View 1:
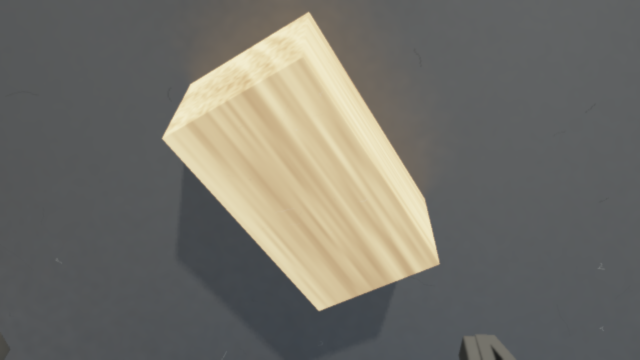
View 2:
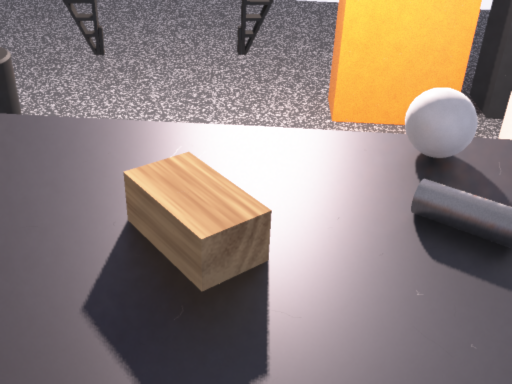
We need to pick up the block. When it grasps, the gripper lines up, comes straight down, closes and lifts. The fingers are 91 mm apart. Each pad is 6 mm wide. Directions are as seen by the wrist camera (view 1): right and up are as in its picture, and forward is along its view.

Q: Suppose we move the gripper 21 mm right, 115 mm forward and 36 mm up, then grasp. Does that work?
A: Yes

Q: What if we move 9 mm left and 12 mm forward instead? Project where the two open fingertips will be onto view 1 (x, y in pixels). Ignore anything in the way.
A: [0, 322] and [405, 327]
